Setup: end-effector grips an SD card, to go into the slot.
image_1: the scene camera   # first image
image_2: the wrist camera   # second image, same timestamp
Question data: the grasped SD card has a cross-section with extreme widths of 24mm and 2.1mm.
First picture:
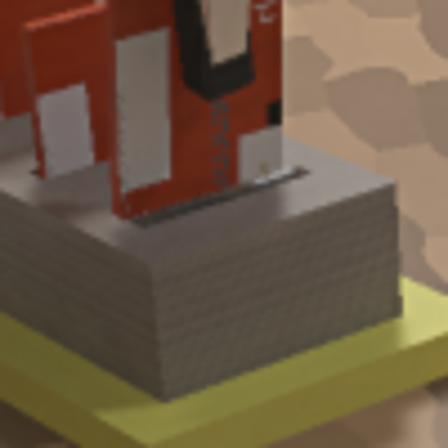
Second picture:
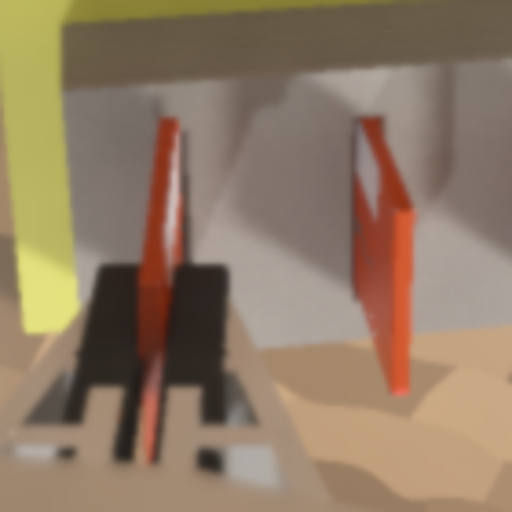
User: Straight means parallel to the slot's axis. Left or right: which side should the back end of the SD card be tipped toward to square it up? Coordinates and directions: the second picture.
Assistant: Right
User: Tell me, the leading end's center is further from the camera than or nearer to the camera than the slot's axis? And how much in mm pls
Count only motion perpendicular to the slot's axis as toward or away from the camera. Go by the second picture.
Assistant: nearer, 3.6 mm
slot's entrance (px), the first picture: (221, 196)
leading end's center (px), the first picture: (198, 193)
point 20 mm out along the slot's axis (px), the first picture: (207, 39)
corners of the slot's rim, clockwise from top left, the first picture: (133, 219), (293, 167), (306, 173), (145, 225)
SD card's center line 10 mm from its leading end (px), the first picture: (197, 118)
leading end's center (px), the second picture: (171, 207)
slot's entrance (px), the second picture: (174, 226)
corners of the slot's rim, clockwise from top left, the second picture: (158, 135), (182, 133), (190, 312), (167, 314)
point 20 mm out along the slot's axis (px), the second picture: (188, 329)
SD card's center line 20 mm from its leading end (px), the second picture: (161, 311)
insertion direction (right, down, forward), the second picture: [-0.12, -0.40, 0.91]
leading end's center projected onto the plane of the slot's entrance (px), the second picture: (170, 200)
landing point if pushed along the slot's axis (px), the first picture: (199, 204)
